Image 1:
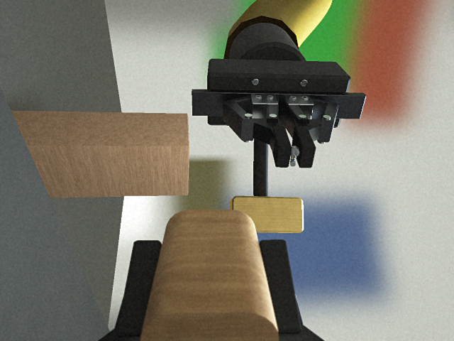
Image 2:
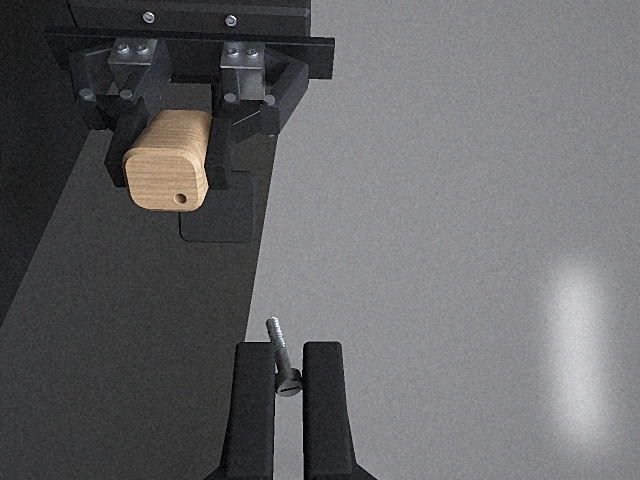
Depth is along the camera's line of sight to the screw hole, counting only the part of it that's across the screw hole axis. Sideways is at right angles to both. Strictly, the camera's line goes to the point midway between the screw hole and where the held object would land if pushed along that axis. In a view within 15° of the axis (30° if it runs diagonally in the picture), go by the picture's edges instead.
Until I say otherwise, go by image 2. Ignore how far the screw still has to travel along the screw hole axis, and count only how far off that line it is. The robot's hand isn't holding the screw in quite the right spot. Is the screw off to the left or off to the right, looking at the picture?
It's off to the right.

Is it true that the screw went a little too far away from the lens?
No

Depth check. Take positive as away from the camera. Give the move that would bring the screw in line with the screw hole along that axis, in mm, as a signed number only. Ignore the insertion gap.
+17.9

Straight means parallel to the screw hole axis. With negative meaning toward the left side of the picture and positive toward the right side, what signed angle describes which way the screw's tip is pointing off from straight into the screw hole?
-15°

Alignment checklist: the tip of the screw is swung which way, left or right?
left
